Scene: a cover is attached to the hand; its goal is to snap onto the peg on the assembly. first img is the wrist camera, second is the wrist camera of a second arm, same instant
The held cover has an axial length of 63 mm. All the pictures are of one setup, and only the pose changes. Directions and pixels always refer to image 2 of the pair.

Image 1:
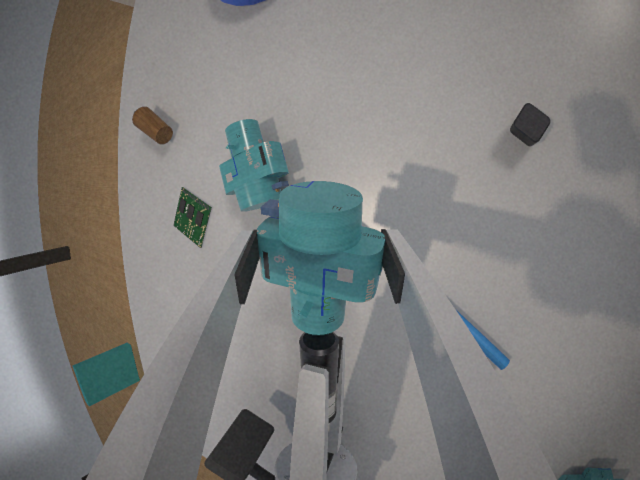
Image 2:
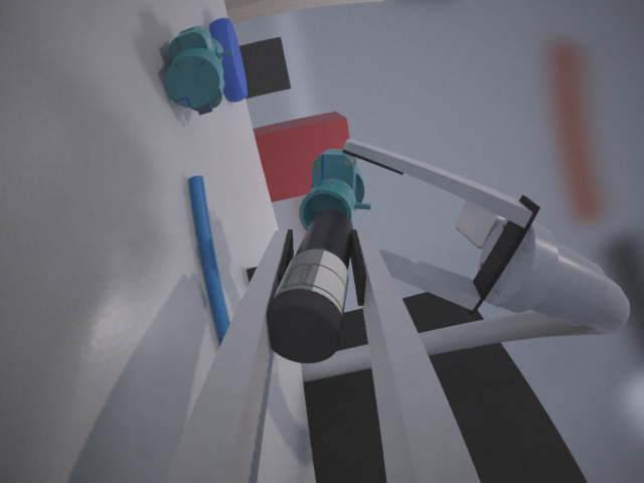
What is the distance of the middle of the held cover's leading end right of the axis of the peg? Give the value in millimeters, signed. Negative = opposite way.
-5

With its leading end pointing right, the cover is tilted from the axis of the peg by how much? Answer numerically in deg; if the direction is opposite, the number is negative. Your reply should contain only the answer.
-2

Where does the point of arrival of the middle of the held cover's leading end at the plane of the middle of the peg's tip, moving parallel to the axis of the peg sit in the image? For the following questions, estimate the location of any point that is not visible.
[321, 223]

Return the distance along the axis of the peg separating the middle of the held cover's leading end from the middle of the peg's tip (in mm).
11 mm

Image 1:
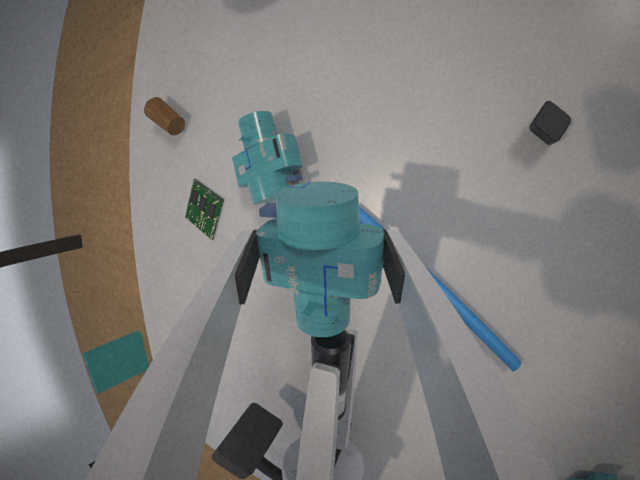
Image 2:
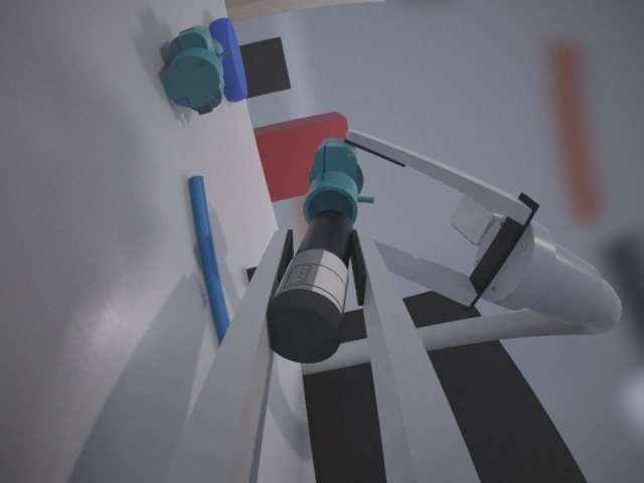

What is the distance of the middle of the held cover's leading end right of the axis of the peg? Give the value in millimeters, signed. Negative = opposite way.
-3

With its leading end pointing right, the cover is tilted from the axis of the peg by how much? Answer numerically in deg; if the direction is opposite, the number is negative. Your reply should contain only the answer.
4

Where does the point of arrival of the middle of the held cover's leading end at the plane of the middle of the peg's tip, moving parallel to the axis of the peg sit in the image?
[327, 218]

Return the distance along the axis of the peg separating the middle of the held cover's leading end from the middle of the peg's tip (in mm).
9 mm

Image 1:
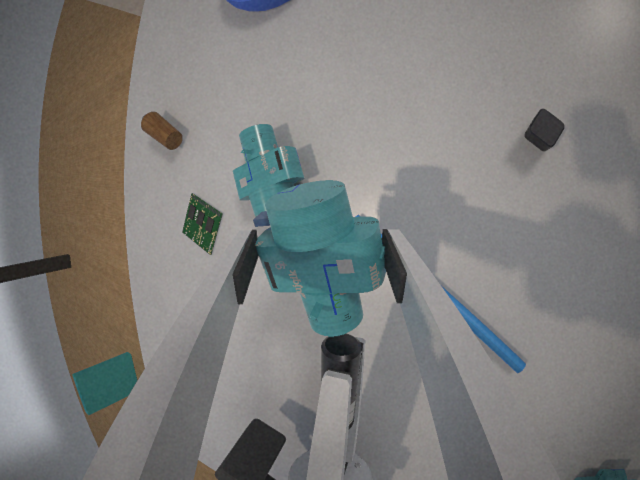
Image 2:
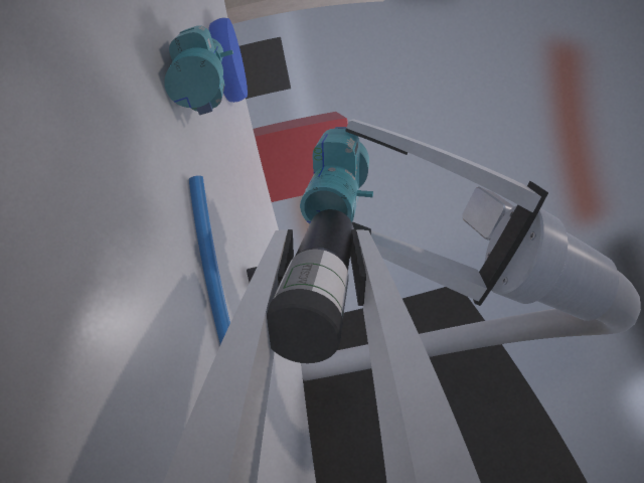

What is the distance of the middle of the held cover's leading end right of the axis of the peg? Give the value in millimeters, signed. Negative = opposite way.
-6

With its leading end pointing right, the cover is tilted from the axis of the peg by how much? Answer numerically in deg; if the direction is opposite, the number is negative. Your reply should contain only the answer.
0

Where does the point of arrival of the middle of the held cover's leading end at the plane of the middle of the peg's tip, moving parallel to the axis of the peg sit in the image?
[322, 219]

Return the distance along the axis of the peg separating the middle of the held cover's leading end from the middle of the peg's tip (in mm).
12 mm

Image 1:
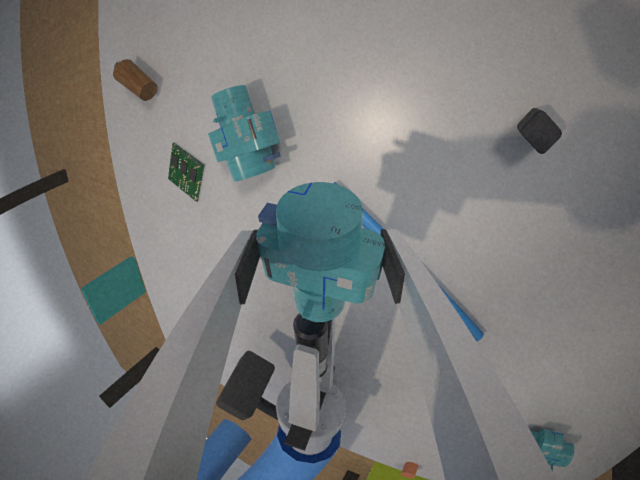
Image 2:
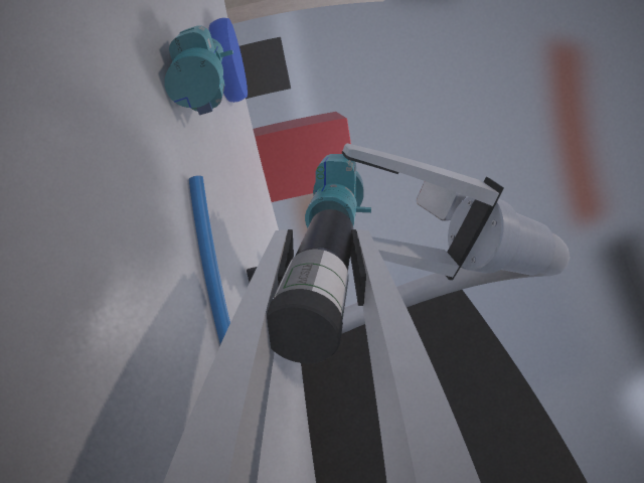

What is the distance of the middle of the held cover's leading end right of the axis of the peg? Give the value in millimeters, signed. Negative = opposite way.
-2

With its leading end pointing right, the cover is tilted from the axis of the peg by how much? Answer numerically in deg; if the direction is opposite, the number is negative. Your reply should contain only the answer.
0

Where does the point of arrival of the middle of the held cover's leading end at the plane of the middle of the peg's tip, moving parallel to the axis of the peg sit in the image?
[323, 236]

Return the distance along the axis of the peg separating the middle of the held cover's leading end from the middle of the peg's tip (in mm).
20 mm
